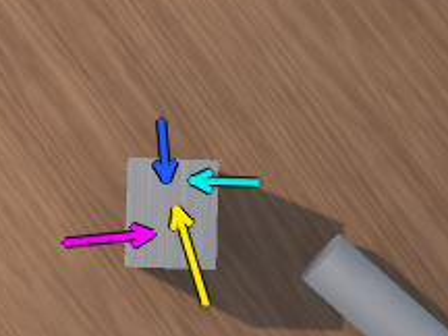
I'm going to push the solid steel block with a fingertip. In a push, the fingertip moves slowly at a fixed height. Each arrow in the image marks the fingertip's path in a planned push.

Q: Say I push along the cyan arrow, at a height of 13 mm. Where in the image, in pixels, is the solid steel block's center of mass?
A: (169, 213)

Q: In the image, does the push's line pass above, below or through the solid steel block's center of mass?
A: Above it

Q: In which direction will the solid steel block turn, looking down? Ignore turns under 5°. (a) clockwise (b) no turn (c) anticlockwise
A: c
